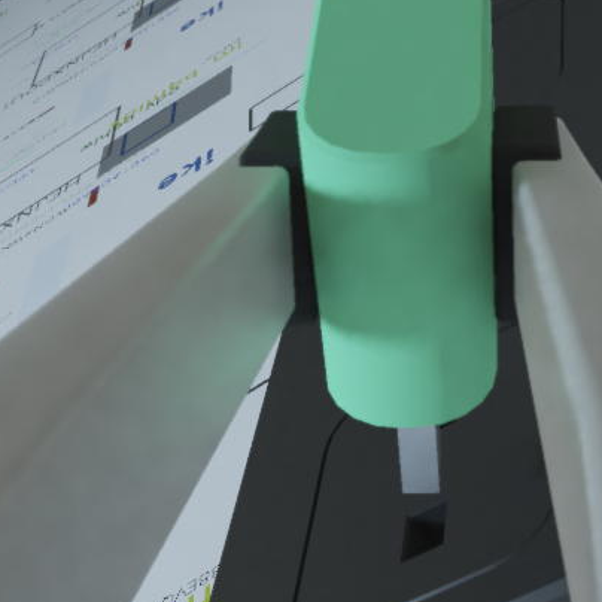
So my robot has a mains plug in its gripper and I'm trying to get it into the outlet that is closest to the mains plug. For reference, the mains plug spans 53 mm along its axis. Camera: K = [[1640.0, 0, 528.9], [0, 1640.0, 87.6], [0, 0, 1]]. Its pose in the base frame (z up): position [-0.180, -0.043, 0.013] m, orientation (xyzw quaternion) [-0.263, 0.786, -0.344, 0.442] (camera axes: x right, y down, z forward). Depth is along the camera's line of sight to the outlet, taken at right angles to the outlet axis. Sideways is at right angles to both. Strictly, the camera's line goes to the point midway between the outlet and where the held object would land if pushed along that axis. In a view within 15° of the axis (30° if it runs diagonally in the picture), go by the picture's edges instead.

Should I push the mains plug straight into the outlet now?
Not yet. Swing the mains plug's back end 23° left and 22° farther from the camera, pivoting on its tip. Move the mains plug 4 mm left and 6 mm farther from the camera. Then slide it straight in.

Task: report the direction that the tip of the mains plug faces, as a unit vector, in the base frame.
[0.40, 0.33, -0.85]

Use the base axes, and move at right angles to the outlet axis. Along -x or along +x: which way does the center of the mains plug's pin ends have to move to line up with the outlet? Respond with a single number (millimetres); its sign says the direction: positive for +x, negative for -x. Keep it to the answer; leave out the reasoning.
7

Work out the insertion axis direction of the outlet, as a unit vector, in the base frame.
[0.00, 0.00, -1.00]

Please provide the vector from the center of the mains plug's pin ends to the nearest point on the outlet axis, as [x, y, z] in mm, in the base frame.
[6.6, 3.1, 0.0]
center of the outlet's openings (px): (432, 466)
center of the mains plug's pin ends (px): (425, 402)
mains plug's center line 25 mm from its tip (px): (414, 236)
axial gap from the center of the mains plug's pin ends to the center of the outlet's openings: 11 mm
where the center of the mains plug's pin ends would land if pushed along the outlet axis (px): (474, 465)
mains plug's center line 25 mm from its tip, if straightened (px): (304, 244)
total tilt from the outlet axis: 31°
